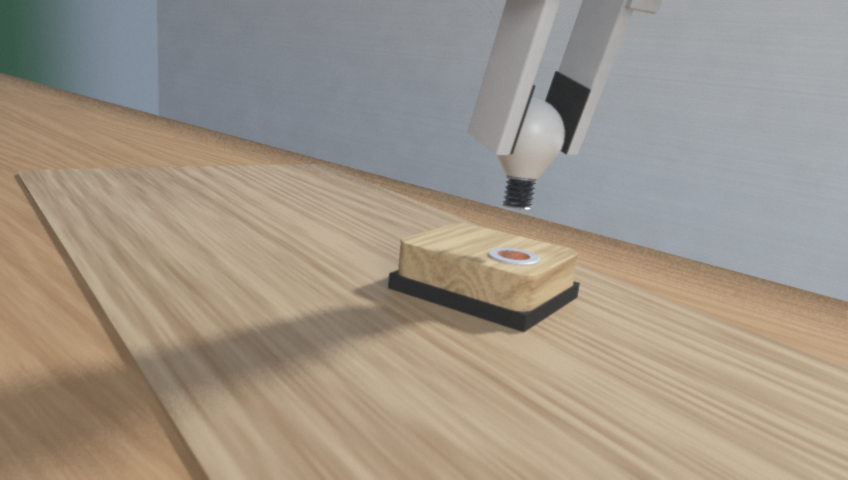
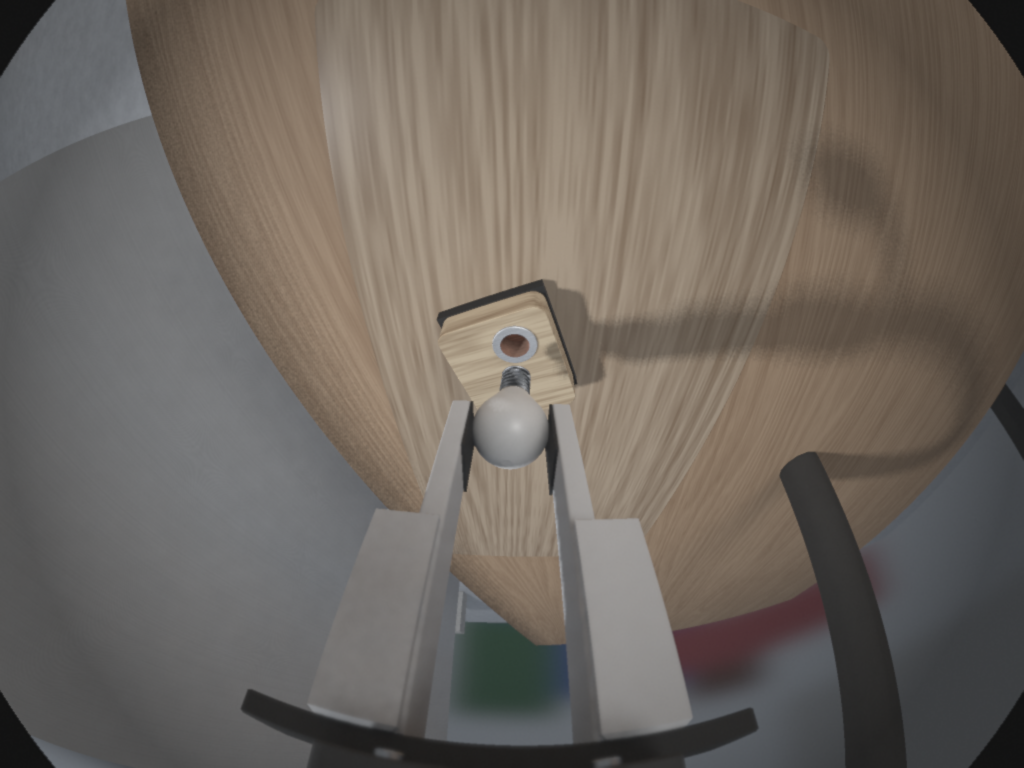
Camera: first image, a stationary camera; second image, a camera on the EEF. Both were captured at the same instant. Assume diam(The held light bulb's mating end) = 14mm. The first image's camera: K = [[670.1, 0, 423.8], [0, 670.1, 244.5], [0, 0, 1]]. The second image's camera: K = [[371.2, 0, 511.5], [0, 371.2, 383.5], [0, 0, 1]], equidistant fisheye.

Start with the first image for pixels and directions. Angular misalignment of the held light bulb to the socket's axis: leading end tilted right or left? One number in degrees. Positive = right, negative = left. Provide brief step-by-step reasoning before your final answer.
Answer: Leading end at [517, 207]
30 mm back along its center line: [526, 140]
If it were straight, that would be at [526, 140]
The difference has a component of 0.4 px right
At about 2.32 px/mm, that's 0.4 / 2.32 = 0.2 mm
Its back end leans asin(0.2 / 30) = 0° that way
Final answer: 0

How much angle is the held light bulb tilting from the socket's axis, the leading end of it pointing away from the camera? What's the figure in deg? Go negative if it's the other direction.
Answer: -5

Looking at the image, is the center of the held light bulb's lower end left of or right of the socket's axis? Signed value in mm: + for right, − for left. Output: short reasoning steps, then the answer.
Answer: Leading end at [517, 207], socket at [513, 255]
Gap along the axis ≈ 22.1 mm
Pushed straight in, it lands at [511, 255]
Its miss has a component of 2.8 px left
Scale that way ≈ 2.22 px/mm
Offset = 2.8 / 2.22 = 1.3 mm
Final answer: -1.3

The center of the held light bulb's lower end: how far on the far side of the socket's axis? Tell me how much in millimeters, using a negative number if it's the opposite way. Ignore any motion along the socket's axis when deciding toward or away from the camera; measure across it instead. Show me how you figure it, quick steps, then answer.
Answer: The first image: leading end at [517, 207], socket at [513, 255]
The second image: leading end at [516, 375], socket at [514, 345]
Let g be the gap along the axis, d the offset away from the first image's camera, and s the offset to the right in the first image
s ≈ -1.3 mm
In the first image it looks 21.1 mm out along the axis: 0.96 g + 0.27 d = 21.1
In the second image it looks 1.2 mm across the axis (right is positive): -0.69 d - 0.72 s = 1.2
Solving: g = 22.1 mm, d = -0.4 mm
Final answer: -0.4
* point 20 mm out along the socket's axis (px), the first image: [519, 212]
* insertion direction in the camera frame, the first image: [-0.09, 0.96, 0.27]
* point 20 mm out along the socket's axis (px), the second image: [514, 371]
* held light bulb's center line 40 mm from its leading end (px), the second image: [508, 446]
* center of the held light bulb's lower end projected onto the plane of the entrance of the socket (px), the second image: [517, 346]
